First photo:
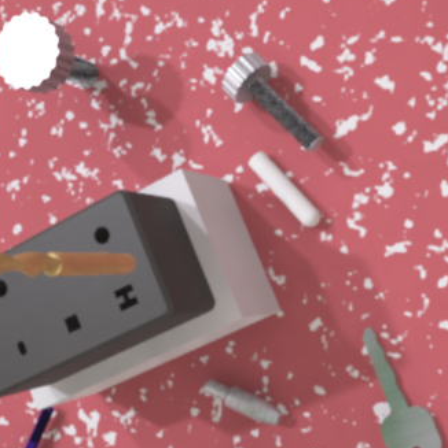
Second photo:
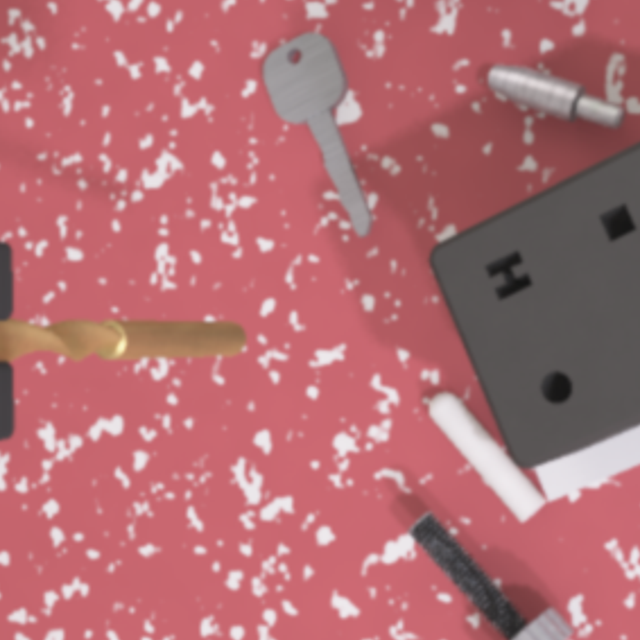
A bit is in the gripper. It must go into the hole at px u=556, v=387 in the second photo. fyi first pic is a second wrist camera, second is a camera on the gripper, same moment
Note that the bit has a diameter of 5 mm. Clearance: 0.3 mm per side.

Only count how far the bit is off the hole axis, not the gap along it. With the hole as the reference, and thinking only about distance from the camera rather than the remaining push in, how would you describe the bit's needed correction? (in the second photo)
Closer to the camera

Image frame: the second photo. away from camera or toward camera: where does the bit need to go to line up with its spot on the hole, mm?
toward camera, 35 mm

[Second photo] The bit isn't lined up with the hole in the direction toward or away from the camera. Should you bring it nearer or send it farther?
Nearer

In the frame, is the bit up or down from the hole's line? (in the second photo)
It's up from the line in the frame.

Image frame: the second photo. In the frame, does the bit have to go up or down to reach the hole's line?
It has to go down in the frame.

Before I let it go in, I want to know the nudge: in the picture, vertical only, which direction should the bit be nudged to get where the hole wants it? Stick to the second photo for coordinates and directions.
Down
